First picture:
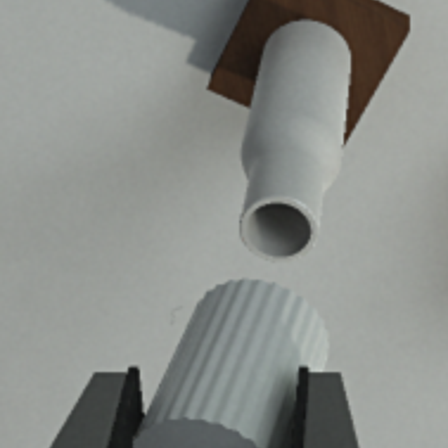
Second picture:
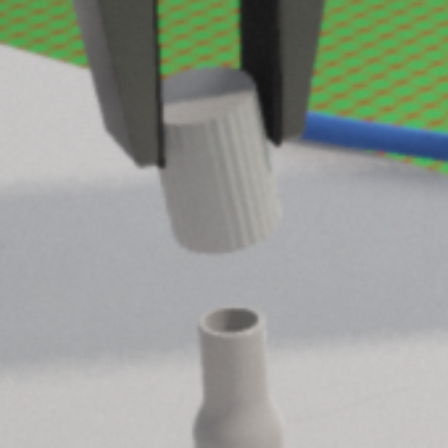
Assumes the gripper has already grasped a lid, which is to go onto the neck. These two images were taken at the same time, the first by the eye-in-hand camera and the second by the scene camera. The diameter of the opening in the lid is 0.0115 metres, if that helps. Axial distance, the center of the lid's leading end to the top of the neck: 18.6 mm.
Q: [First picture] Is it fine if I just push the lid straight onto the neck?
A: Not yet. Tilt the lid's rear end 8° to the right and 5° toward the viewer, pivoting on its leading end. Move the lid 3 mm toward the viewer. Then slide it straight on.
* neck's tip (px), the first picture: [278, 230]
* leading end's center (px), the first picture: [260, 334]
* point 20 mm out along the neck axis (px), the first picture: [263, 321]
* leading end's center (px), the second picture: [227, 223]
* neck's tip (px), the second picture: [231, 320]
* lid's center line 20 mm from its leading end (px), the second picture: [202, 114]
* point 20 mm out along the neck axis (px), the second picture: [223, 207]
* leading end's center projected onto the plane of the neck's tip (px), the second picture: [234, 328]
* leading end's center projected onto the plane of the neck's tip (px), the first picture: [275, 248]
